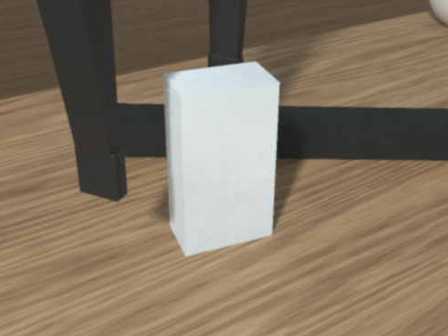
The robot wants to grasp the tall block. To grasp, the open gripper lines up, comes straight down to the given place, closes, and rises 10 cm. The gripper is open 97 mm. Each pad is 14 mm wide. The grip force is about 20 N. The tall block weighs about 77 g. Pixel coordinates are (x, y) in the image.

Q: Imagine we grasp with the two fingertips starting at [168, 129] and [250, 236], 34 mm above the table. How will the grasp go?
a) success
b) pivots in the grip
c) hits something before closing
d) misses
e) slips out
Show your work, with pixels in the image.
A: Way in: clear.
The fingers overlap it by 46 mm from their tips.
Width at the pads: 24 mm
Once gripped, the pads press on it head-on.
Weight: about 77 g
Center of mass: [220, 159], 9 mm horizontally from the middle of where it's gripped
The pads can hold that.
Answer: a
